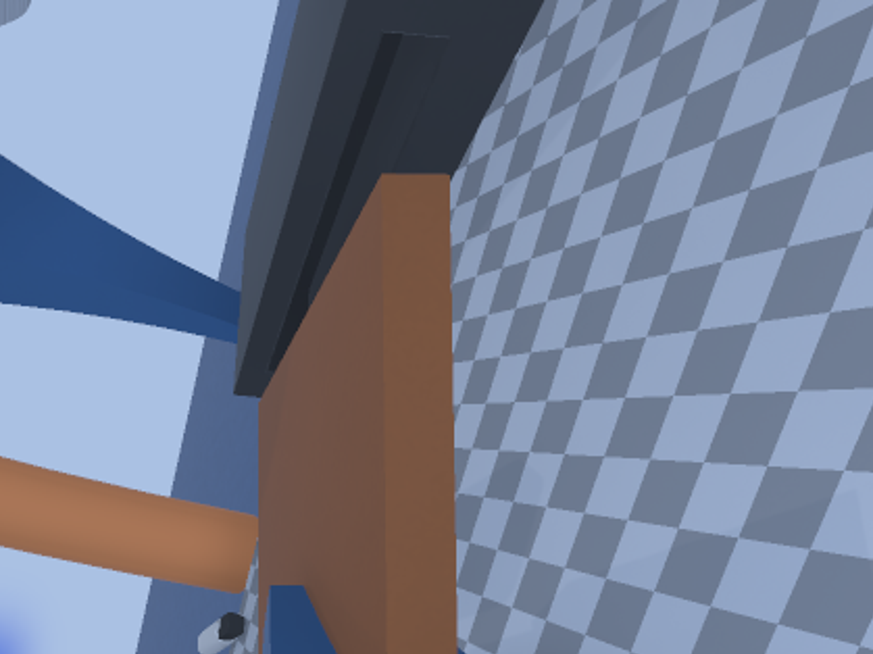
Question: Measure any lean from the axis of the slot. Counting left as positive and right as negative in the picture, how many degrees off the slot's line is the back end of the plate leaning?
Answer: -2°
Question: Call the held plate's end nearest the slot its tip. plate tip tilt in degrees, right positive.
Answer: -2
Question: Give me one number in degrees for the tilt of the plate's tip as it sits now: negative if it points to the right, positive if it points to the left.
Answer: +2°
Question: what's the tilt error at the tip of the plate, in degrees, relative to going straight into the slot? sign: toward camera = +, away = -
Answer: +14°
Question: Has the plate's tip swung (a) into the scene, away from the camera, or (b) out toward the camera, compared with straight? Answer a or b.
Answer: b
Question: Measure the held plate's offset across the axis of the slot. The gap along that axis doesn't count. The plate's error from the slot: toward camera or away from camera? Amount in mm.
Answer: Toward camera, 7.0 mm.
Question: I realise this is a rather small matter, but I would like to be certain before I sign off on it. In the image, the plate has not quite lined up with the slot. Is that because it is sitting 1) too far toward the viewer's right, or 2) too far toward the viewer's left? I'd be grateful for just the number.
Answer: 2
